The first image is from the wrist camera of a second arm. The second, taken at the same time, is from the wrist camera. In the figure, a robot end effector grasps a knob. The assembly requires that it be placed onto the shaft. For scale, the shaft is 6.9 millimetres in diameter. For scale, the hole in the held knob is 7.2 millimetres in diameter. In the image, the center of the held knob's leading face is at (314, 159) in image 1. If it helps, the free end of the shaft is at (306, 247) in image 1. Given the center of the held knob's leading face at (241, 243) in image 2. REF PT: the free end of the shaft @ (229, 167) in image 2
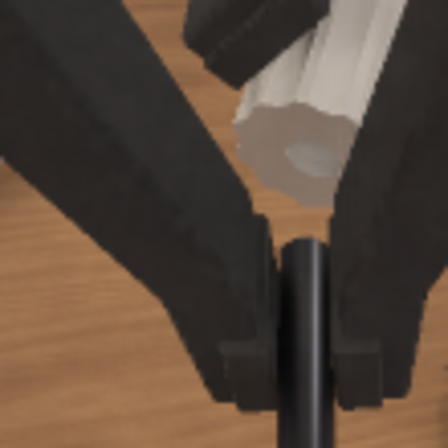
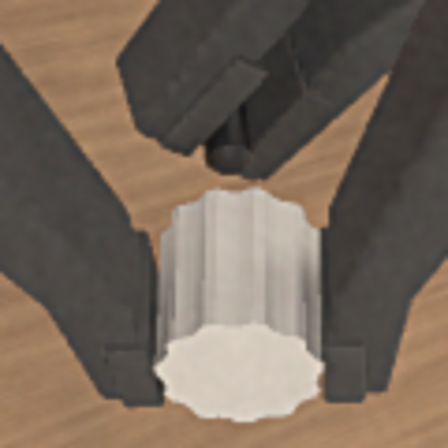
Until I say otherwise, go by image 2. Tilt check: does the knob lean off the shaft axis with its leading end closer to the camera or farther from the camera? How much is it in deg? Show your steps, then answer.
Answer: If it were straight, the knob would be seen about 62° from end-on
It's seen about 49° from end-on
Its rear end leans 62 - 49 = 13° closer to the camera, so its leading end points farther from the camera
Final answer: 13 deg farther
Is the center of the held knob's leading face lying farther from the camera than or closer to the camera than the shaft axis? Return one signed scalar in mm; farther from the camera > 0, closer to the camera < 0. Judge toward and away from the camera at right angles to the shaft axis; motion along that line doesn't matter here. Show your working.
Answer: Image 2: leading end at (241, 243), shaft at (229, 167)
Image 1: leading end at (314, 159), shaft at (306, 247)
Let g be the gap along the axis, d the offset away from image 2's camera, and s the offset to the right in image 2
s ≈ 0.0 mm
In image 2 it looks 10.3 mm out along the axis: 0.86 g + 0.51 d = 10.3
In image 1 it looks 10.9 mm out along the axis: 0.79 g - 0.47 d + 0.41 s = 10.9
Solving: g = 12.9 mm, d = -1.5 mm
Final answer: -1.5
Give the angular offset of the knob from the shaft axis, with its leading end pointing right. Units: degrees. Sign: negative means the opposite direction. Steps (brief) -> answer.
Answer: Leading end at (241, 243)
20 mm back along its center line: (240, 360)
If it were straight, that would be at (261, 377)
The difference has a component of 17.9 px left
At about 7.53 px/mm, that's 17.9 / 7.53 = 2.4 mm
Its rear end leans asin(2.4 / 20) = 7° that way, so its leading end points right
Final answer: 7
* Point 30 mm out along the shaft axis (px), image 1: (306, 64)
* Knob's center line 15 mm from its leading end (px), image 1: (343, 65)
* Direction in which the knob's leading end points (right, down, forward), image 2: [-0.04, -0.88, 0.48]
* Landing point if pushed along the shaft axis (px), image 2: (228, 161)
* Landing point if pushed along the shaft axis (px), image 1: (314, 241)
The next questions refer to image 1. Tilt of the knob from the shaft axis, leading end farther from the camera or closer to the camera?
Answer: Farther
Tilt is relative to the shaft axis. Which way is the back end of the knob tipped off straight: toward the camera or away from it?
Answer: The back end is tipped toward the camera.
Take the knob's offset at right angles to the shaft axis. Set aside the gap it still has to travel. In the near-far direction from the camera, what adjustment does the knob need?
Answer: Move it farther from the camera.
